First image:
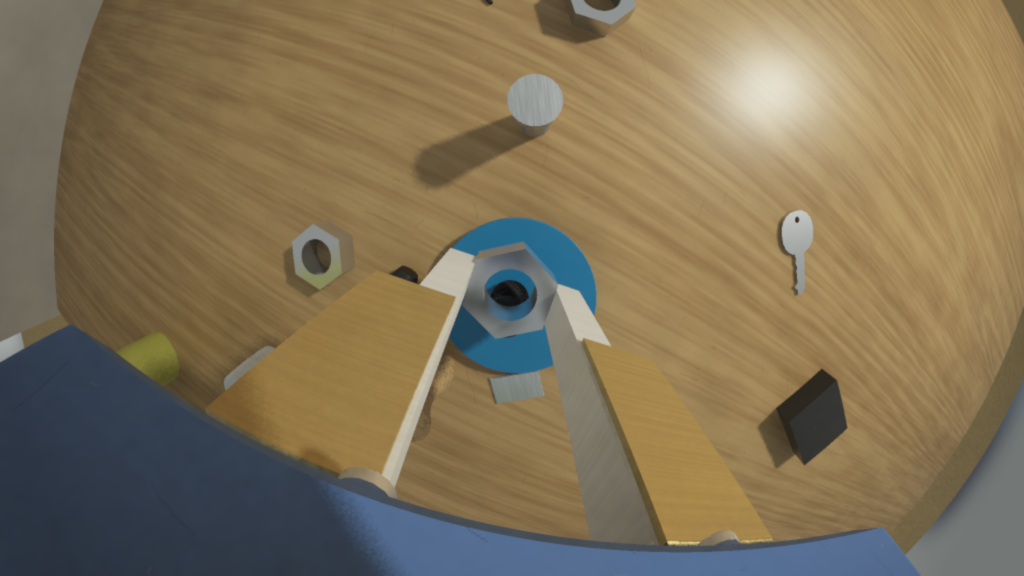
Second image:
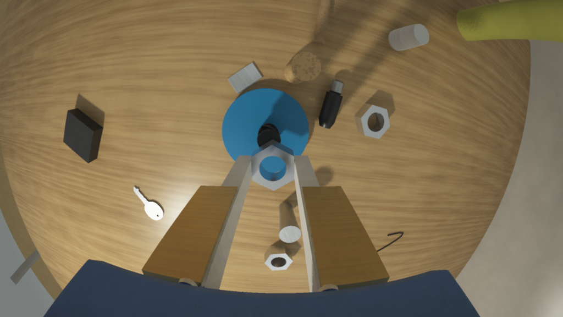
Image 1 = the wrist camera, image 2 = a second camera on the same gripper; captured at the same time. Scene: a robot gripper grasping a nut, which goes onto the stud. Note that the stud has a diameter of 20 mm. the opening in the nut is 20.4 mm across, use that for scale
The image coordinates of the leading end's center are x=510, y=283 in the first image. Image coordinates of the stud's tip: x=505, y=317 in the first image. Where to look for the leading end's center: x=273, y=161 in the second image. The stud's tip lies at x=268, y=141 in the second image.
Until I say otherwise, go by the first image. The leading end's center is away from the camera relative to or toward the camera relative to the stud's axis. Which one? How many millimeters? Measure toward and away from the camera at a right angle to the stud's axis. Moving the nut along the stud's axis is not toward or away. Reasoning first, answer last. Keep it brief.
The first image: leading end at x=510, y=283, stud at x=505, y=317
The second image: leading end at x=273, y=161, stud at x=268, y=141
Let g be the gap along the axis, d the offset away from the first image's camera, and s the offset to the right in the first image
s ≈ -1.7 mm
In the first image it looks -14.4 mm out along the axis: 0.34 g + 0.94 d + 0.01 s = -14.4
In the second image it looks 16.6 mm out along the axis: 0.25 g - 0.97 d + 0.05 s = 16.6
Solving: g = 3.1 mm, d = -16.4 mm
Final answer: toward, 16.4 mm
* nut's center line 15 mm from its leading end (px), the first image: x=510, y=293
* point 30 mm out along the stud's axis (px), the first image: x=499, y=345
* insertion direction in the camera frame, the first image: [0.06, -0.26, 0.96]
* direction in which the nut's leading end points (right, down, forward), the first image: [0.00, -0.29, 0.96]
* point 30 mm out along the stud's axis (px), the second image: x=269, y=152
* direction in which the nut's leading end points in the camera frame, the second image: [0.00, -0.33, 0.94]
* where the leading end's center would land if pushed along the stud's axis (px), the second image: x=273, y=159
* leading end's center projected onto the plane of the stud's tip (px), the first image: x=510, y=281
